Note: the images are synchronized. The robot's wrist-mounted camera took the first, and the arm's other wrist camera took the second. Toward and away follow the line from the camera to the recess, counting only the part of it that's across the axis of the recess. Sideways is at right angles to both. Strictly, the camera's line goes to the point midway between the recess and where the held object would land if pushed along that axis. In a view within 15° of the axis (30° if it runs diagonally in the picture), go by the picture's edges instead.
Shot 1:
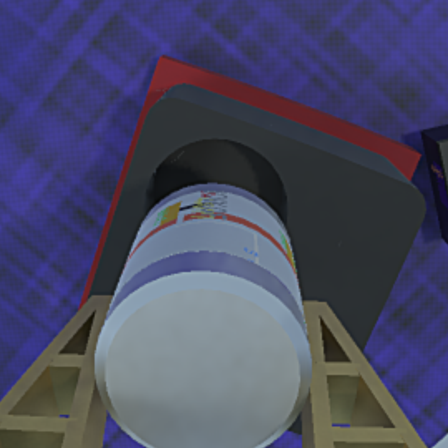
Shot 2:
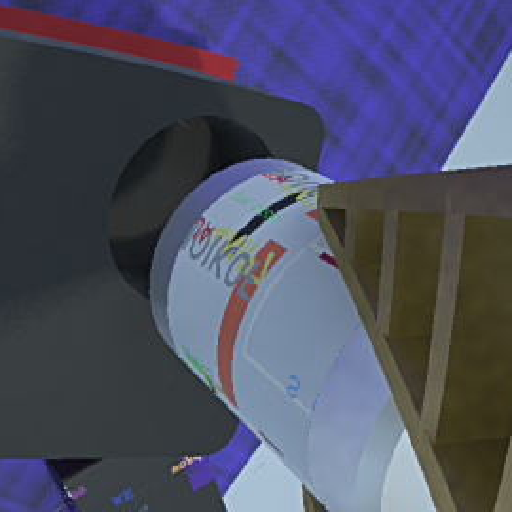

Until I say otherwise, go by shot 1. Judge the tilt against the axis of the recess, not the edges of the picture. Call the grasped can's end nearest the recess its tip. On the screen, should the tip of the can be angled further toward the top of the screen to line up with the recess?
No

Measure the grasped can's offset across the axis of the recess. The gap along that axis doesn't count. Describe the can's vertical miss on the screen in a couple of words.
Too far down

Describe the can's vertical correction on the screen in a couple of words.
Move it up
